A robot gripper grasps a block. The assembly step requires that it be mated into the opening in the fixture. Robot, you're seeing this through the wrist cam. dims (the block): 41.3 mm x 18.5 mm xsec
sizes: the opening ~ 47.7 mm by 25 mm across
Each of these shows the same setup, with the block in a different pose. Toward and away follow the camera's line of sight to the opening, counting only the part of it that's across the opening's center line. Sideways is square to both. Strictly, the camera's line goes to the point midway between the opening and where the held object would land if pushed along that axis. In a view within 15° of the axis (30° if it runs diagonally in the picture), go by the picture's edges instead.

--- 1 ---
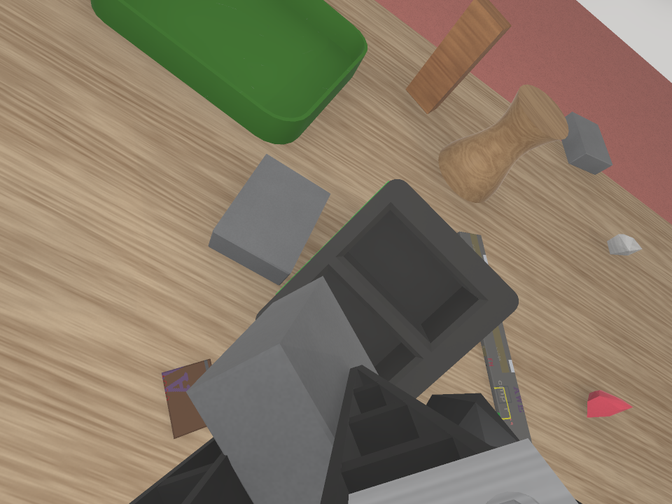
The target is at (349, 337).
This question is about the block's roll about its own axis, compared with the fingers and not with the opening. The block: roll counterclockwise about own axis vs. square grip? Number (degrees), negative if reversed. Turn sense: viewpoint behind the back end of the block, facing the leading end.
8

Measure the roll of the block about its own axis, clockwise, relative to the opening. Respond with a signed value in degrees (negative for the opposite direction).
16

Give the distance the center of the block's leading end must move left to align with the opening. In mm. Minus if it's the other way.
-6.4
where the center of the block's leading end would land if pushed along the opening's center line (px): (335, 321)

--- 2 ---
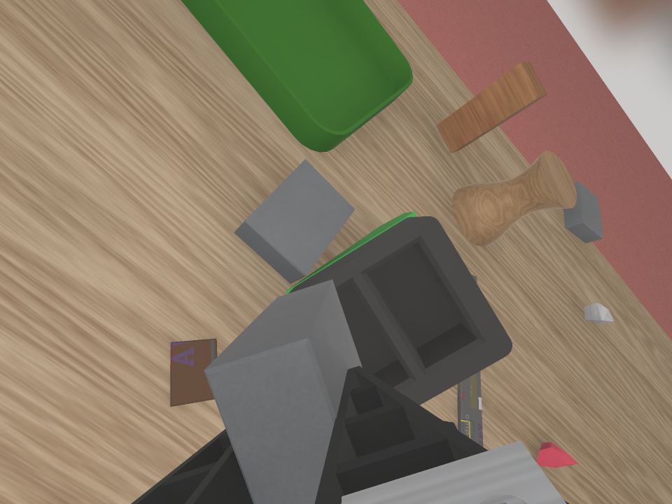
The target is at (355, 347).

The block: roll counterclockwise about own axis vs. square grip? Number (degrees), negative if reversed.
-2

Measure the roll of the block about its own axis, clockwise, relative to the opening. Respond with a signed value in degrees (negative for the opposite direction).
13

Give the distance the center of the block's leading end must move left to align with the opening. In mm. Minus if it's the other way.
-10.7
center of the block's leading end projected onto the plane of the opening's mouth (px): (332, 318)

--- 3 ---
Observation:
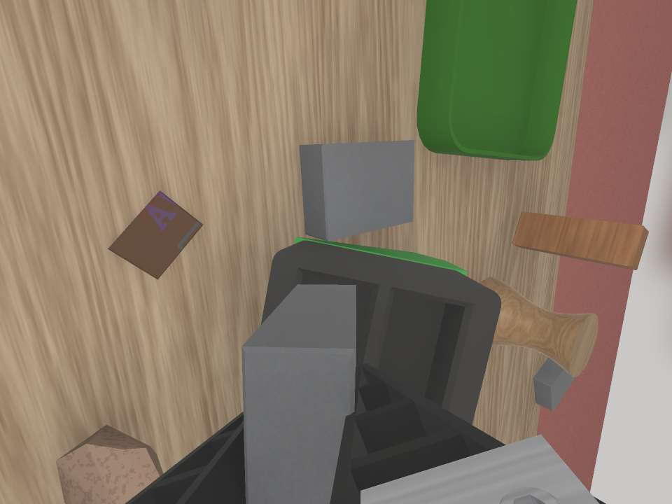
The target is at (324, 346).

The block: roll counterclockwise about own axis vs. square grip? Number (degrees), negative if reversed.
-21

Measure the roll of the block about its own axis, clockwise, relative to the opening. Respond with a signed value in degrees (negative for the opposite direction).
-11

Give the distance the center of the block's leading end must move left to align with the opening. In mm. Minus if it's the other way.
1.0
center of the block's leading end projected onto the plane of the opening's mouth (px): (329, 336)

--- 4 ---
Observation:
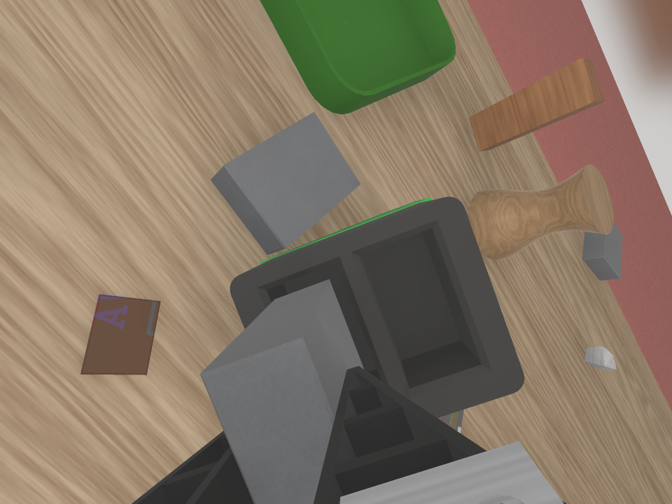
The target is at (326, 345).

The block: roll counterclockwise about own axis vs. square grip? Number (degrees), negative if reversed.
0

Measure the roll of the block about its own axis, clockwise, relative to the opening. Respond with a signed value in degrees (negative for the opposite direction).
0

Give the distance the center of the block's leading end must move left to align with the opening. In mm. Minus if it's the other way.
0.0
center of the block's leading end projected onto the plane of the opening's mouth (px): (326, 345)

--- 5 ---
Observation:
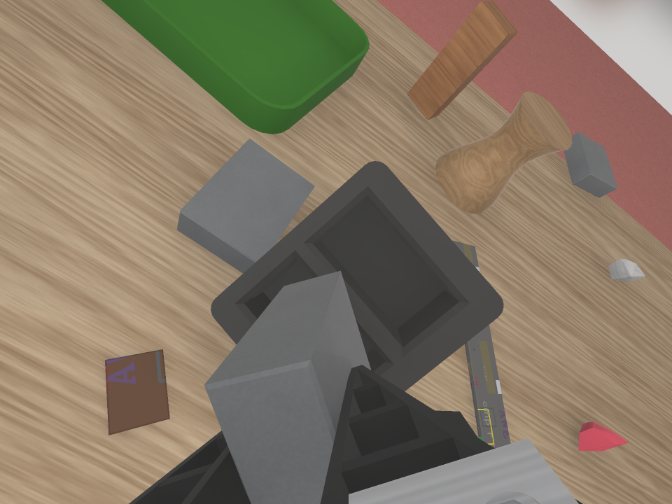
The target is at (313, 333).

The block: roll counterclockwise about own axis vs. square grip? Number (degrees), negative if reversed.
-4

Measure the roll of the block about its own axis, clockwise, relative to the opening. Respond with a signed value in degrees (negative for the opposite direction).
25

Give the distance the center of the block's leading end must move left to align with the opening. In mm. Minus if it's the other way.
6.3
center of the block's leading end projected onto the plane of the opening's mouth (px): (334, 329)

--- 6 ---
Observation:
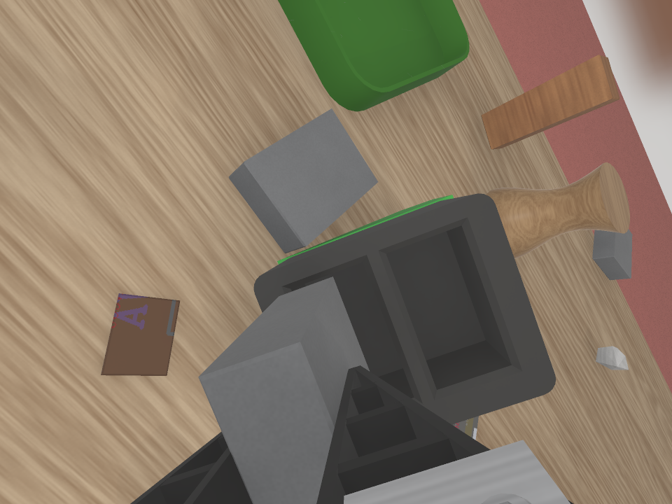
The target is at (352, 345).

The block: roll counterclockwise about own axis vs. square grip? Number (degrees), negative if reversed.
0

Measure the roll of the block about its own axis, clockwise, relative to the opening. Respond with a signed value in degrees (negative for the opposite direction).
0

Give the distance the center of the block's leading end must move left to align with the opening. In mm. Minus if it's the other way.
-7.4
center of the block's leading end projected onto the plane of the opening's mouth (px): (329, 344)

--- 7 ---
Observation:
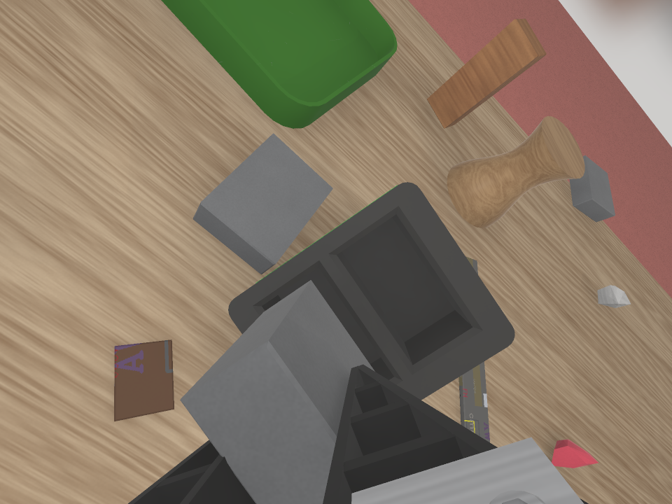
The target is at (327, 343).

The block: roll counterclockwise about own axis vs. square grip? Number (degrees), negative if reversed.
14

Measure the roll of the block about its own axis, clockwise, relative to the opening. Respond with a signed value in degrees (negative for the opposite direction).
0
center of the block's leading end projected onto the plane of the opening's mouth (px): (327, 336)

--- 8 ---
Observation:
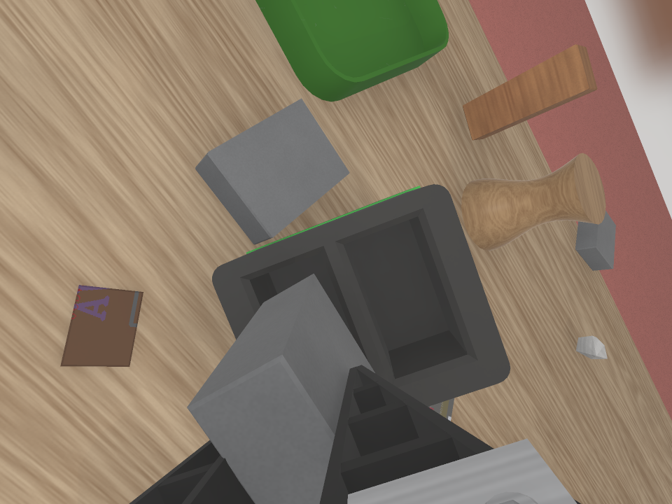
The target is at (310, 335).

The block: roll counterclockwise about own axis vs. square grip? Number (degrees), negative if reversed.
10

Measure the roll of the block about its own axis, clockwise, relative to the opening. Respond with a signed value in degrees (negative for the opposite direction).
-10

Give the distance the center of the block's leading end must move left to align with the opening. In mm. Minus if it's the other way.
4.2
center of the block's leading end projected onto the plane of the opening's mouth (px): (323, 339)
